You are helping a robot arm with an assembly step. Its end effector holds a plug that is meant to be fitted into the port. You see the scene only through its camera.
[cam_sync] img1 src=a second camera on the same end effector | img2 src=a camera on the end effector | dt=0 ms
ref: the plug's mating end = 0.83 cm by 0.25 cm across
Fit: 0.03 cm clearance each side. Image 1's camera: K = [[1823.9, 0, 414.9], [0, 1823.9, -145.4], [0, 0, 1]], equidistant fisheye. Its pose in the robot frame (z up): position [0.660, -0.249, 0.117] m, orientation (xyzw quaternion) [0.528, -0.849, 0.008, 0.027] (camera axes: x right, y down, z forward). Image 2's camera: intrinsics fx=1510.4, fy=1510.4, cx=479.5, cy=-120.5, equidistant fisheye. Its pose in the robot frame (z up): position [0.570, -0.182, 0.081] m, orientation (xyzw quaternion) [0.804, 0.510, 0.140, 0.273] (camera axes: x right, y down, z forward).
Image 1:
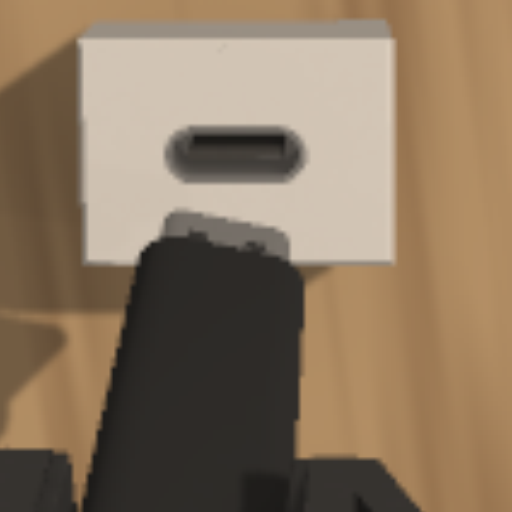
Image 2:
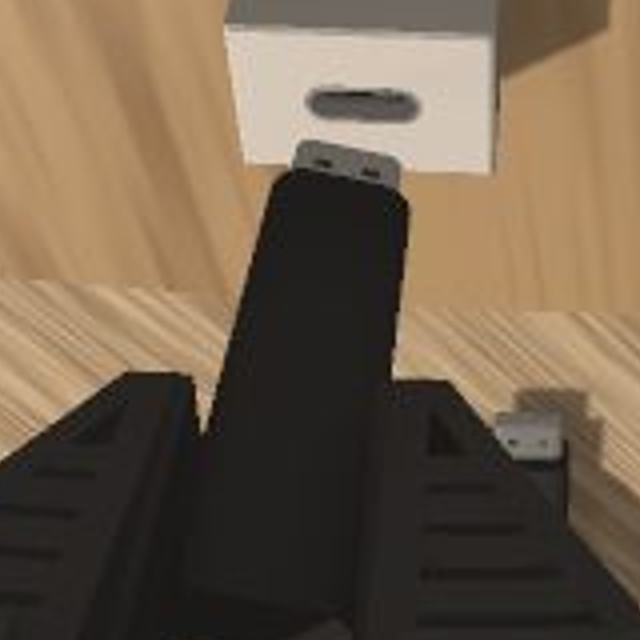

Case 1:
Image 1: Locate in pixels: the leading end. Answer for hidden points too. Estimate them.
[226, 234]
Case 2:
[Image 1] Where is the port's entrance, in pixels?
[235, 155]
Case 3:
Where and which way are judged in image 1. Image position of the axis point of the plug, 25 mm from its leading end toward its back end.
[195, 450]
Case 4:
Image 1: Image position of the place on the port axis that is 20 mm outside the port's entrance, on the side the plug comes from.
[220, 215]
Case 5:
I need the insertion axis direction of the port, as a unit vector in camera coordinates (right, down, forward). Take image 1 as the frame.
[-0.05, -0.02, 1.00]
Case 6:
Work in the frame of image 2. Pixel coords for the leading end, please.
[349, 159]
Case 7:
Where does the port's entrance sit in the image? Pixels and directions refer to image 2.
[362, 105]
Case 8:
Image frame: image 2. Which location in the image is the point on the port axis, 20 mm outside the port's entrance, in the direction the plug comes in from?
[332, 292]
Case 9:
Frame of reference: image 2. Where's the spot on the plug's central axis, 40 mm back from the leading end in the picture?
[276, 533]
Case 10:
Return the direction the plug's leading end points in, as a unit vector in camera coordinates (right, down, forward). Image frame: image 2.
[0.03, -0.36, 0.93]
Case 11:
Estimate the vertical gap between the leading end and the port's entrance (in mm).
9.5 mm
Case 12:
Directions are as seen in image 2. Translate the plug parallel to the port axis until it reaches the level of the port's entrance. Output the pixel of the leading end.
[363, 74]
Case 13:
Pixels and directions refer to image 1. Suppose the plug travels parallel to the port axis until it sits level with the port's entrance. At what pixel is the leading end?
[233, 204]
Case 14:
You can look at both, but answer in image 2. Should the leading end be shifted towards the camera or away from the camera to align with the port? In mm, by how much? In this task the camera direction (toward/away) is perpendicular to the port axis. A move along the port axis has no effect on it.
Away, 3.5 mm
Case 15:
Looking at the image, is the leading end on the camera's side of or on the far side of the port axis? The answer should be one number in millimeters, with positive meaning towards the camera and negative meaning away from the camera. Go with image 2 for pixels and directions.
3.5
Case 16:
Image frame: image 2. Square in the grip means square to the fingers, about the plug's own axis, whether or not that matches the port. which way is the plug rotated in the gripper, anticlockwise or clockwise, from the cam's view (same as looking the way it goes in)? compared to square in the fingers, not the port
clockwise
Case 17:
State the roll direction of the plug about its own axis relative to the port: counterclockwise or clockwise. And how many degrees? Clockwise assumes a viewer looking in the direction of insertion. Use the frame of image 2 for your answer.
Clockwise, 12°
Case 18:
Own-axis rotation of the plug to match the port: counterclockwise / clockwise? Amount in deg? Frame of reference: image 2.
Counterclockwise, 12°
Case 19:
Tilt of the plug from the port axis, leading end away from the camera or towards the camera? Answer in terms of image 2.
Away
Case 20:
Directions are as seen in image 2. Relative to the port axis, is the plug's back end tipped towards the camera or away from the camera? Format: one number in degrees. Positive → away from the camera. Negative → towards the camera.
-15
